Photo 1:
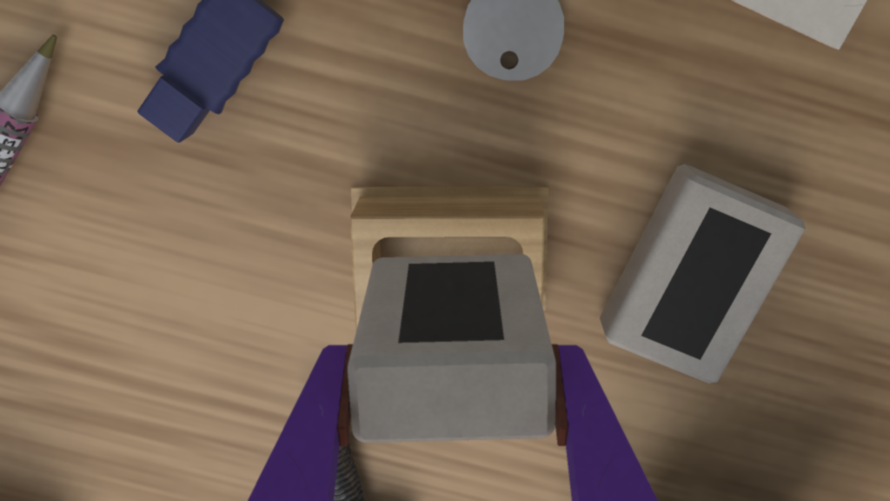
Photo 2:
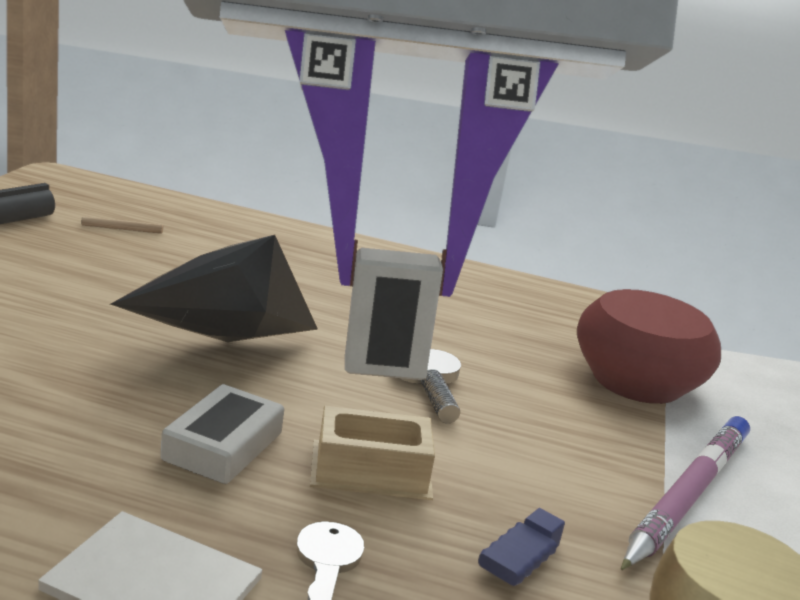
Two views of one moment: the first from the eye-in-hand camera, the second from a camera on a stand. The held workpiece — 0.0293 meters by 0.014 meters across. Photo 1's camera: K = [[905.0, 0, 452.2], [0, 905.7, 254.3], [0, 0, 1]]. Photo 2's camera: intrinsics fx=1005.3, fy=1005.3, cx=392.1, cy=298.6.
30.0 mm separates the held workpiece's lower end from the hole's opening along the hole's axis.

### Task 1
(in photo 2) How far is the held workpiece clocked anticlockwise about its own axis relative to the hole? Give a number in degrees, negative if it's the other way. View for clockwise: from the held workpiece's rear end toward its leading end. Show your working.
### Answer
Across its leading end, its midline runs from (347, 366) to (421, 372)
Matched to the hole, that would run from (347, 365) to (421, 372)
So it's rolled about 1° anticlockwise
=> 1

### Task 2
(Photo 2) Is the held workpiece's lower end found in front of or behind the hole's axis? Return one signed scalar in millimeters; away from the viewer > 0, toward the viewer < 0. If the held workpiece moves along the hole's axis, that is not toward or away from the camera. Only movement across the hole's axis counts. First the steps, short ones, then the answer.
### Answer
Photo 2: leading end at (384, 369), hole at (378, 429)
Photo 1: leading end at (452, 288), hole at (447, 275)
Let g be the gap along the axis, d the offset away from photo 2's camera, and s the offset to the right in photo 2
s ≈ -1.2 mm
In photo 2 it looks 21.4 mm out along the axis: 0.86 g + 0.52 d = 21.4
In photo 1 it looks 2.4 mm out along the axis: 0.34 g + 0.94 d + 0.01 s = 2.4
Solving: g = 29.9 mm, d = -8.2 mm
=> -8.2

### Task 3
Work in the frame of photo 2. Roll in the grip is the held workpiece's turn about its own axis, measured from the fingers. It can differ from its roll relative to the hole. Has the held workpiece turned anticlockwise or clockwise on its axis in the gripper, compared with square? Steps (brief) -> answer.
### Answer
Across its leading end, its midline runs from (347, 366) to (421, 372)
Square in the fingers, that would run from (347, 365) to (421, 373)
So it's rolled about 2° anticlockwise
=> anticlockwise

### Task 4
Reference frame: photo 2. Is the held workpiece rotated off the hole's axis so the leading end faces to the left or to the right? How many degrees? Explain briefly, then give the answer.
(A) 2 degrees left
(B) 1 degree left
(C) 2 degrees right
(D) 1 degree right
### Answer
Leading end at (384, 369)
30 mm back along its center line: (394, 292)
If it were straight, that would be at (397, 293)
The difference has a component of 2.5 px to the left
At about 2.89 px/mm, that's 2.5 / 2.89 = 0.9 mm
Its rear end leans asin(0.9 / 30) = 2° that way, so its leading end points to the right
=> C
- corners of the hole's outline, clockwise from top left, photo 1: (371, 236), (523, 236), (522, 313), (374, 313)
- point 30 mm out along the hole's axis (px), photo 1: (442, 329)
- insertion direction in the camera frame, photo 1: [0.03, -0.32, 0.95]
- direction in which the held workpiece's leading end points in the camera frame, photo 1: [0.00, -0.33, 0.94]
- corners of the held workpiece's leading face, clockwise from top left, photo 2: (347, 358), (420, 365), (422, 380), (347, 373)
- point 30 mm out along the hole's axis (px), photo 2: (389, 359)
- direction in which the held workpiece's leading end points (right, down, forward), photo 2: [-0.12, 0.91, 0.39]
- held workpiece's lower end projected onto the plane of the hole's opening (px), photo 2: (373, 440)
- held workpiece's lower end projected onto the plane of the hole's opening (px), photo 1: (456, 239)

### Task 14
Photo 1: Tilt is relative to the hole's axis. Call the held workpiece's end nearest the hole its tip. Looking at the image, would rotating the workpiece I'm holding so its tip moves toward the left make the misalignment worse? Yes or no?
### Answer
Yes
